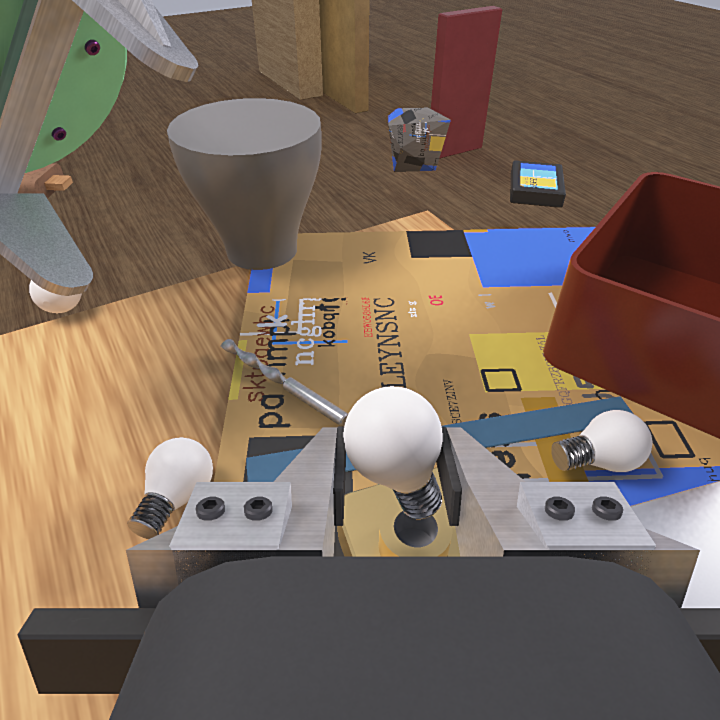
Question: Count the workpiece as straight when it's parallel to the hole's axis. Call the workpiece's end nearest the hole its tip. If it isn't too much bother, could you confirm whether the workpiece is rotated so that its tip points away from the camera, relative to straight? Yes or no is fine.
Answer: No
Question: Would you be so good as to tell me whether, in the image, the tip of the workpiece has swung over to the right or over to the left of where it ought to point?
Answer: It has swung 21° over to the right.
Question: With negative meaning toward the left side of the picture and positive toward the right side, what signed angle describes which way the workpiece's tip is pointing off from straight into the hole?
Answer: +21°
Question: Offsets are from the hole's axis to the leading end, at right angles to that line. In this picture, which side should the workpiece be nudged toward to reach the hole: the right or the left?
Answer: It should be nudged toward the left.
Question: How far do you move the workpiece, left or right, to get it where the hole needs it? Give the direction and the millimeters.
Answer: 1 mm left
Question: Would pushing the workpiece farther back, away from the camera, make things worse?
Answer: No
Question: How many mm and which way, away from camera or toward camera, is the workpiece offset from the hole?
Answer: 4 mm toward the camera.
